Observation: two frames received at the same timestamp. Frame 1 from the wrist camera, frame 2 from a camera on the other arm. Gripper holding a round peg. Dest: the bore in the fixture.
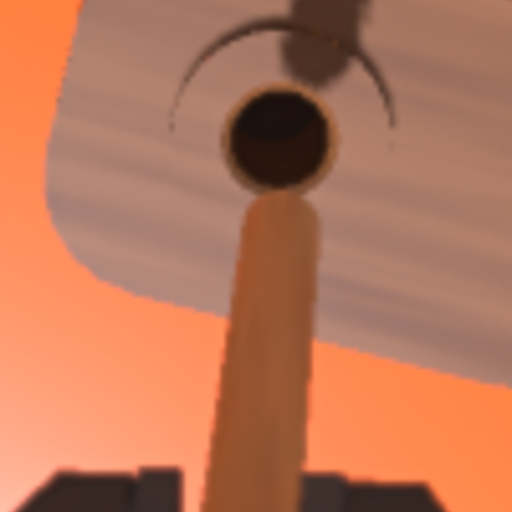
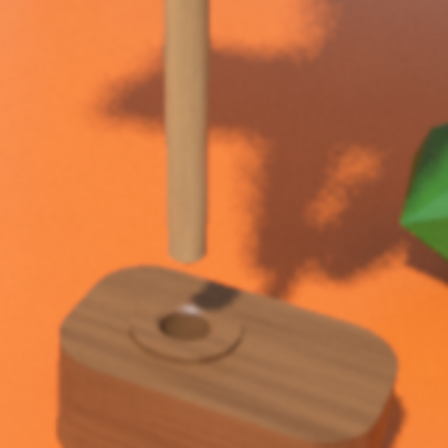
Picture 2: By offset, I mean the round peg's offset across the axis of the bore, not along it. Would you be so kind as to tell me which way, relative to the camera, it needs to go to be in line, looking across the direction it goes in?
Away from the camera

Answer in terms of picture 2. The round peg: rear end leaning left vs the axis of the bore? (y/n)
Yes

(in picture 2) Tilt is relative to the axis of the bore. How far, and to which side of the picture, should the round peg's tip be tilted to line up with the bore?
5° to the left

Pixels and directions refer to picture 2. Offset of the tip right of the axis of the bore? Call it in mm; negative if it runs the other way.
-0.6

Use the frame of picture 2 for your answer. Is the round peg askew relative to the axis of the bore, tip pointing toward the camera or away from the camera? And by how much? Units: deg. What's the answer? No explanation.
Away, 5°

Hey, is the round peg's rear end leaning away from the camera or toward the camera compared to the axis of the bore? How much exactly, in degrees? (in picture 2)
Toward, 5°
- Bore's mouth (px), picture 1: (280, 141)
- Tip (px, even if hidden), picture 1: (281, 224)
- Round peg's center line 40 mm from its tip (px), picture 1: (254, 481)
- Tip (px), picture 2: (187, 255)
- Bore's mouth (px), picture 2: (185, 323)
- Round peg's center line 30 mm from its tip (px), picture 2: (186, 51)
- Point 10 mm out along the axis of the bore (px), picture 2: (191, 264)
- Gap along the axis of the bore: 13.1 mm
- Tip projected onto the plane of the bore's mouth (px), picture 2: (180, 334)
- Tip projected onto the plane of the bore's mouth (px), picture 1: (274, 178)
